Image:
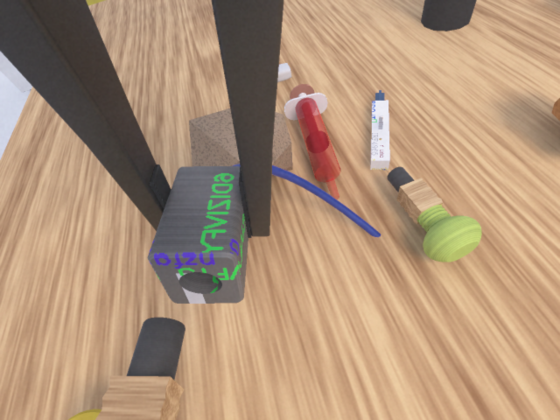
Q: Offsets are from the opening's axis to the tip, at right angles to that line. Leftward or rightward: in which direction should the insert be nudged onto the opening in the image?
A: Rightward
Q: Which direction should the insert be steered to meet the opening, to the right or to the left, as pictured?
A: It should be steered to the right.
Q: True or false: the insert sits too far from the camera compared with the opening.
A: True
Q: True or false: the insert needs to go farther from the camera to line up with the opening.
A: False
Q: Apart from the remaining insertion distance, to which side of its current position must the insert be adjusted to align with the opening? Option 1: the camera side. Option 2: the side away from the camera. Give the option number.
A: 1
